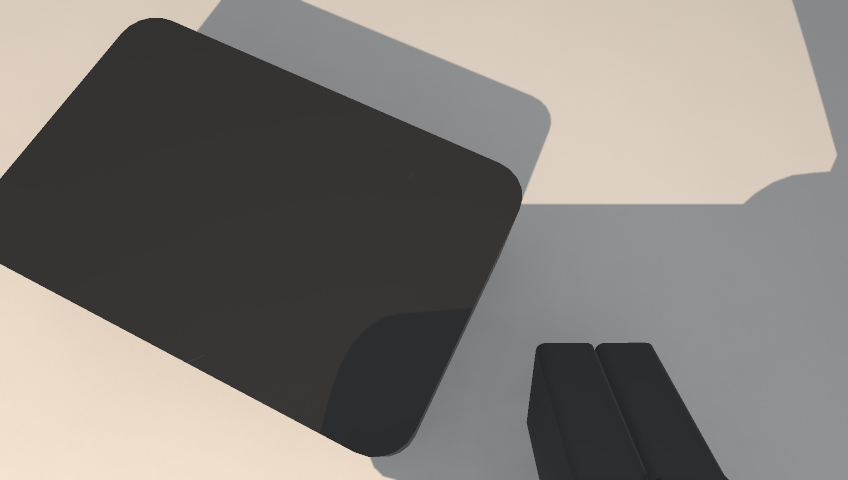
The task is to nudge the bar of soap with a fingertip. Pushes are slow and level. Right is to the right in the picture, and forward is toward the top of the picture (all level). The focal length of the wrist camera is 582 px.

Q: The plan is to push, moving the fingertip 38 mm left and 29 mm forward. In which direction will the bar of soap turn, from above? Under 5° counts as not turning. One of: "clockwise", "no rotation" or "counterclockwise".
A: counterclockwise

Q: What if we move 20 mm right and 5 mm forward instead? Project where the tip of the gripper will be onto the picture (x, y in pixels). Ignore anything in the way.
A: [691, 358]

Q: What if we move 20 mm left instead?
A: [473, 385]
